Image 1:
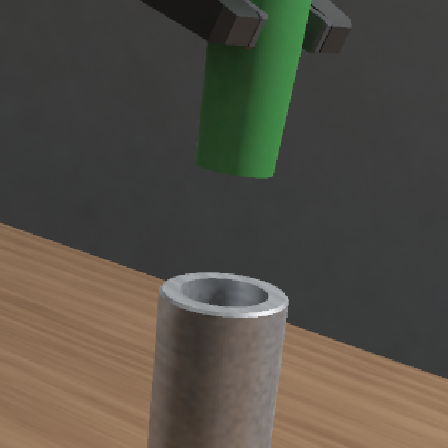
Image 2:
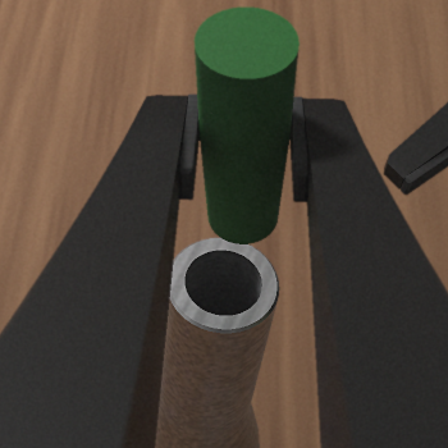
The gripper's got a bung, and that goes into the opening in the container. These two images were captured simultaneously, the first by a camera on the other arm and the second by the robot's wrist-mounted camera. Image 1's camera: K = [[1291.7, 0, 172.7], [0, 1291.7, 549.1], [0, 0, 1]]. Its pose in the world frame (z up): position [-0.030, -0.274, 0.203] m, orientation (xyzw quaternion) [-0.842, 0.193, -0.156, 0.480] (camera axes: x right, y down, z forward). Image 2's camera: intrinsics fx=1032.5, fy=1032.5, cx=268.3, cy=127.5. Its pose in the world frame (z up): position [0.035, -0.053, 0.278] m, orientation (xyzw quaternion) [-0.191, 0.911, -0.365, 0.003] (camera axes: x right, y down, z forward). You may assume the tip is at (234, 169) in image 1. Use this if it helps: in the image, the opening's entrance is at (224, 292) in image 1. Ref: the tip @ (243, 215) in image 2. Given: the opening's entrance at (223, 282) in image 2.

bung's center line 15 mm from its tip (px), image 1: (255, 39)
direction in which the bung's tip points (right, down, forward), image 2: [-0.03, 0.67, 0.74]
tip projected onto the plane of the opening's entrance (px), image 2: (230, 280)

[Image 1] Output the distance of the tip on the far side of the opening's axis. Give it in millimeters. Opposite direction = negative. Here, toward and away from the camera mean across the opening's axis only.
-1.1

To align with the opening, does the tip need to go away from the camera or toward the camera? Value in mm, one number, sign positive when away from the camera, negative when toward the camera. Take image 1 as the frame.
1.1
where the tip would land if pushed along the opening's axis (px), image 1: (221, 294)

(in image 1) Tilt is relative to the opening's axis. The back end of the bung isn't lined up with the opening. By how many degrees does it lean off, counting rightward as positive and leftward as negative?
+4°

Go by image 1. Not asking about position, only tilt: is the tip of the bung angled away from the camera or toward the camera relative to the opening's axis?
toward

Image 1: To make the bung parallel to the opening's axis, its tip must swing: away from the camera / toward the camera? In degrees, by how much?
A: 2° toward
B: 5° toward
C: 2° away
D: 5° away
D
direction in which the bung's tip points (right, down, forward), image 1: [-0.14, 0.90, 0.42]
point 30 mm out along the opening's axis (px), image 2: (248, 150)
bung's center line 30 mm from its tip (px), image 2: (246, 57)

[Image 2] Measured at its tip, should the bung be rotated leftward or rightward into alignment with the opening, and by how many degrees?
Leftward, 6°

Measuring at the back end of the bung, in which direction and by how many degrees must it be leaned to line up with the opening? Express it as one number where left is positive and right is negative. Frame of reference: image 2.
-6°

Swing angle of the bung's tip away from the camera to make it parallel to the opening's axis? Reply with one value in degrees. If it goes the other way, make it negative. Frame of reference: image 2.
-1
